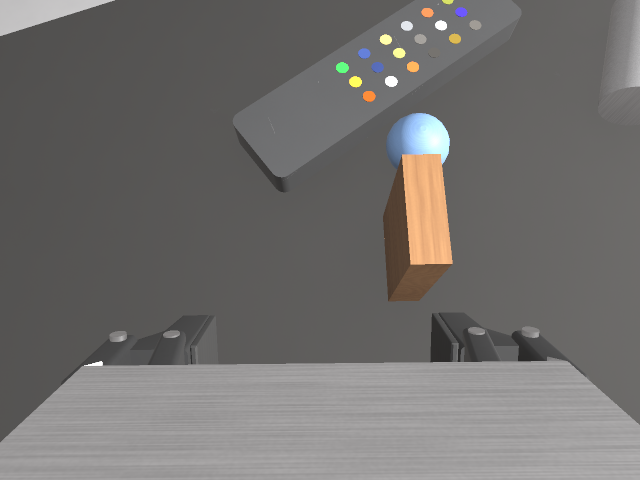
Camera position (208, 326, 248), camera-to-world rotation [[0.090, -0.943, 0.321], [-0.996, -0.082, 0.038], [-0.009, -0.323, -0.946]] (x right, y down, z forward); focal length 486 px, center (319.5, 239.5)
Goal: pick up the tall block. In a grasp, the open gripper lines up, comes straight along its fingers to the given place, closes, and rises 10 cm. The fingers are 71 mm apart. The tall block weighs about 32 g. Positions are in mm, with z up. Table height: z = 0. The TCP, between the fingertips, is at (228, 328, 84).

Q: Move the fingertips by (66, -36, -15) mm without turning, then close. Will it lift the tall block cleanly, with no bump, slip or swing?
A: Yes

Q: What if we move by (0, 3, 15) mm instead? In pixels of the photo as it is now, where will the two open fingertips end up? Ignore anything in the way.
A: (195, 336) and (429, 334)

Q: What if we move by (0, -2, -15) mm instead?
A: (232, 349) and (428, 347)

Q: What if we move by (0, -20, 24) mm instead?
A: (267, 339) and (517, 337)

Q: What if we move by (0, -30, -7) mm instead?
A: (306, 354) and (512, 351)

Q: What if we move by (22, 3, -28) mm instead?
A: (234, 297) and (410, 295)

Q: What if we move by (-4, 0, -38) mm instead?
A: (235, 365) and (411, 363)

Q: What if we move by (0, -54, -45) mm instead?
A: (368, 368) and (538, 366)
